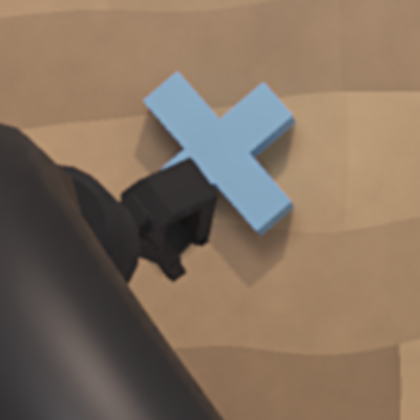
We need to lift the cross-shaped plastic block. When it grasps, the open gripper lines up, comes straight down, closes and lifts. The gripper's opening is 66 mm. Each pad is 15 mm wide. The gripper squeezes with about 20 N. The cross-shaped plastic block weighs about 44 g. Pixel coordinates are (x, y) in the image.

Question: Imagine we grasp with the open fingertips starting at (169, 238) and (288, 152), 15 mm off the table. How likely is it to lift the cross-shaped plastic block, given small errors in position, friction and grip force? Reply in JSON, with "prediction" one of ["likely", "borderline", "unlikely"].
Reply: {"prediction": "borderline"}
